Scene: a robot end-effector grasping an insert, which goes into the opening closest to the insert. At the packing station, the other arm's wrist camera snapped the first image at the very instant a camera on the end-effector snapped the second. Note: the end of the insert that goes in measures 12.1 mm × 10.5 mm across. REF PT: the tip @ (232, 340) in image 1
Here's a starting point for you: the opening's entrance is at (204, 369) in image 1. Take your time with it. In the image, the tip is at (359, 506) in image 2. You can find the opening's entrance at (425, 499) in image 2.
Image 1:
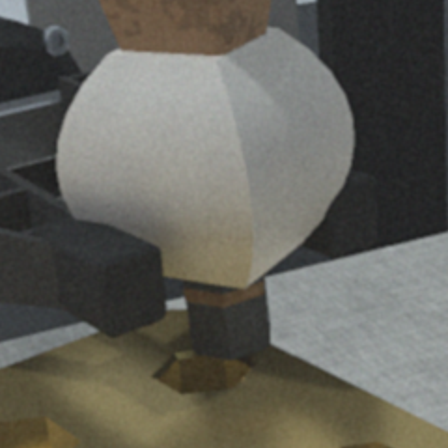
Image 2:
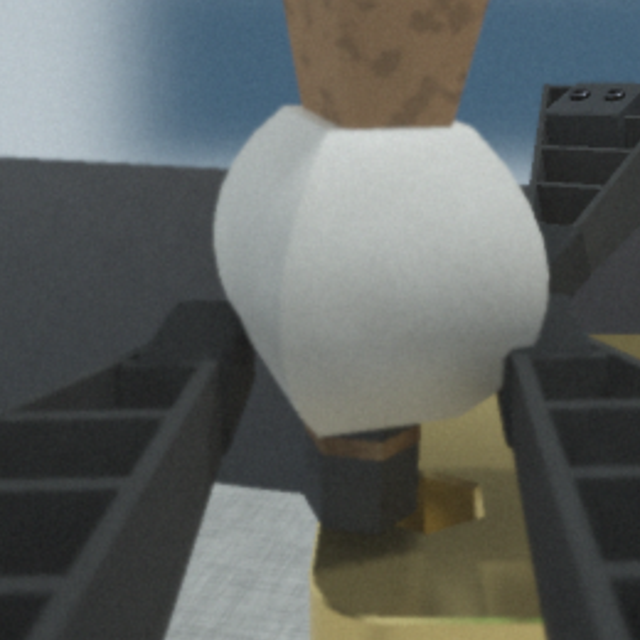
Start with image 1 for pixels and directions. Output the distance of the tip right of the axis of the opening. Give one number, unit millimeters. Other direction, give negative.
4
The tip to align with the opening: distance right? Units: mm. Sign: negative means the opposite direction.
-4
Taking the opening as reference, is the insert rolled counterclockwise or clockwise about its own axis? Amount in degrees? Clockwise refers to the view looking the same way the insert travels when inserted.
Counterclockwise, 21°
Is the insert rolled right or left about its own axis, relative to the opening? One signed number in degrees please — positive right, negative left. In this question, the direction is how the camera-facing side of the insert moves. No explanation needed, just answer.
21
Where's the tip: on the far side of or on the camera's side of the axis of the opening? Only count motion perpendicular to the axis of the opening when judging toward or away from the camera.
Far side
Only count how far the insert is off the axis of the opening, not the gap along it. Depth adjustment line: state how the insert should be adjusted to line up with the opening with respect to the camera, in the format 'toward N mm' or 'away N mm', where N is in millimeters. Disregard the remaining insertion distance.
toward 6 mm
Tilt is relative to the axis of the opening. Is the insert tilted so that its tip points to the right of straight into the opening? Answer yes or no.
yes
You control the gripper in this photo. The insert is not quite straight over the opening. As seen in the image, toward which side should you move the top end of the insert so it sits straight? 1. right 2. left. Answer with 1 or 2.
1
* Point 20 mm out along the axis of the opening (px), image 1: (189, 229)
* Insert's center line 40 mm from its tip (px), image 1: (195, 54)
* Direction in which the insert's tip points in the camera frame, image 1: [0.11, 0.89, 0.44]
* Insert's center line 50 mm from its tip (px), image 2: (377, 33)
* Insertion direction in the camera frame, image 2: [-0.01, 0.99, 0.15]
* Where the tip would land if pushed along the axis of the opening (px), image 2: (359, 513)
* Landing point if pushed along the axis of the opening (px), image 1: (233, 345)
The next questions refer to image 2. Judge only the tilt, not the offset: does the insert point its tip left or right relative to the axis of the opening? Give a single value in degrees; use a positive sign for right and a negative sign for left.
-2
